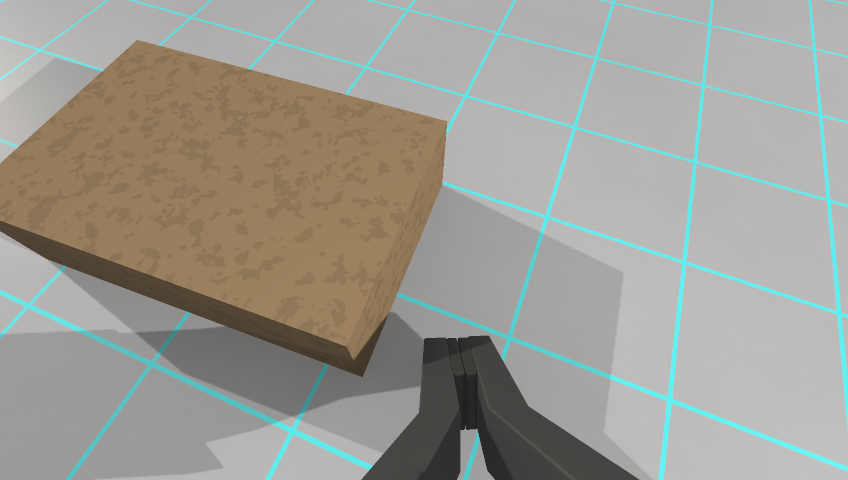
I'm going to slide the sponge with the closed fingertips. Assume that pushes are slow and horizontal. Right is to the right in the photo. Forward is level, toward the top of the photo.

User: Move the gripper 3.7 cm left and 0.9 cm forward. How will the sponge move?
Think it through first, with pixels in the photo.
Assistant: The push goes from (457, 363) to (300, 325).
In the photo, it goes mostly left.
The center of mass is at (239, 192). Projected to the push's height, it's at (246, 205).
The push's line passes below the center of mass.
Pushing left, below the center of mass, turns it clockwise.
Answer: It slides, and turns clockwise by about 15° (seen from above).

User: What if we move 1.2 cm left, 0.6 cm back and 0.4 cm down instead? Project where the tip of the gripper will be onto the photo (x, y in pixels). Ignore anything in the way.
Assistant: (406, 395)
